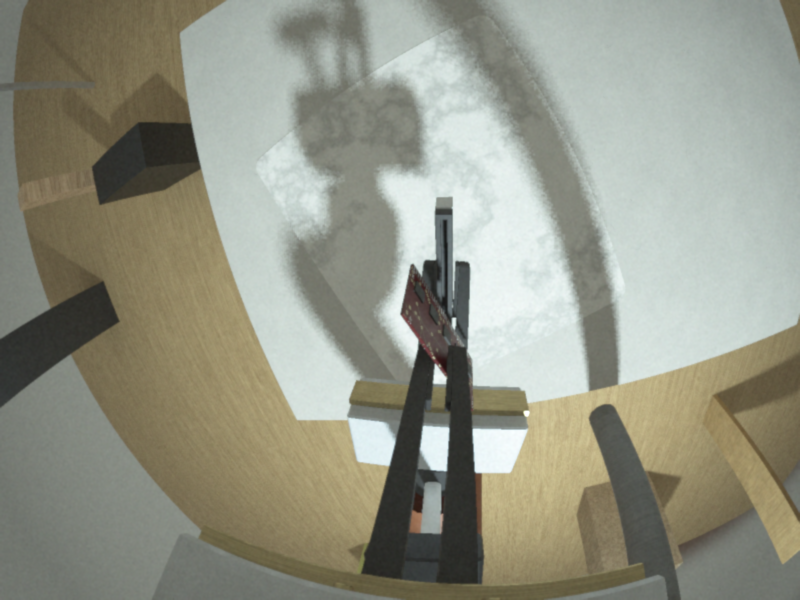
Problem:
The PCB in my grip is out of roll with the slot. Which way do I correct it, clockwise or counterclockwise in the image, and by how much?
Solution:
Clockwise, by 25.2°.
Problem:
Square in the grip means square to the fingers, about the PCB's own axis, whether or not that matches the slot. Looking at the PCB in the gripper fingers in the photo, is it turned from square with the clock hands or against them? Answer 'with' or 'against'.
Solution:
against
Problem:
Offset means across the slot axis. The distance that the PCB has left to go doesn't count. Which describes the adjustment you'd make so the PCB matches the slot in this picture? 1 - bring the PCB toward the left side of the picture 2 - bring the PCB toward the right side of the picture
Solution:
1
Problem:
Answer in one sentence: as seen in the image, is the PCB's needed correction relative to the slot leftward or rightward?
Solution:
Its needed correction is leftward.
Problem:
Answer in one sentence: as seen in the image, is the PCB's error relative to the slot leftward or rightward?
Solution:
Its error is rightward.
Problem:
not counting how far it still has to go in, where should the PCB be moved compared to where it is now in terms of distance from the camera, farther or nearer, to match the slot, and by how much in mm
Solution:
nearer, 15.4 mm
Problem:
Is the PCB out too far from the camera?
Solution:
Yes
